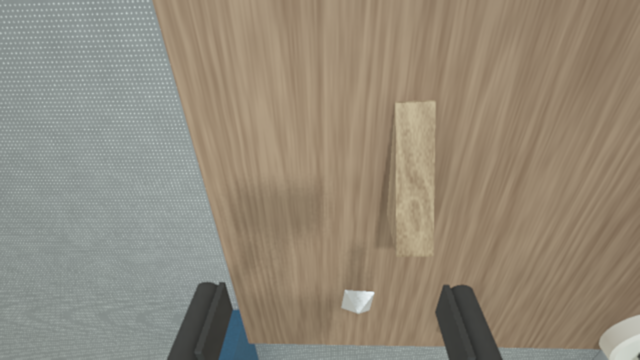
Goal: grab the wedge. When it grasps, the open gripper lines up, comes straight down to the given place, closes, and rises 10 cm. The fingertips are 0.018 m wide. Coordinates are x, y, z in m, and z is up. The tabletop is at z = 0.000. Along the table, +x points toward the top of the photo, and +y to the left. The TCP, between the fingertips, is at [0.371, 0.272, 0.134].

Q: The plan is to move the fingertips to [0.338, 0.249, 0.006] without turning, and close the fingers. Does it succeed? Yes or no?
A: No

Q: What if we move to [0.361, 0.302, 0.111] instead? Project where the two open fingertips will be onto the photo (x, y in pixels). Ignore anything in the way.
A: [185, 264] and [357, 265]

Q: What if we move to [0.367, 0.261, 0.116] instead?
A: [266, 266] and [451, 268]

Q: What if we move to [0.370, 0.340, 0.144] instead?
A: [46, 315] and [260, 318]

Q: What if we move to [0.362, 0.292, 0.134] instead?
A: [185, 307] and [384, 310]
